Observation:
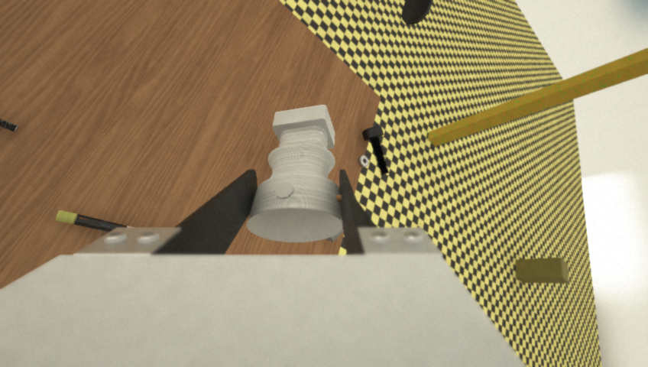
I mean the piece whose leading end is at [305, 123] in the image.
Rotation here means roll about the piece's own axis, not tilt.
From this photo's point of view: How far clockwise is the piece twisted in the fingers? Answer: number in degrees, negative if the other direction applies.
-14
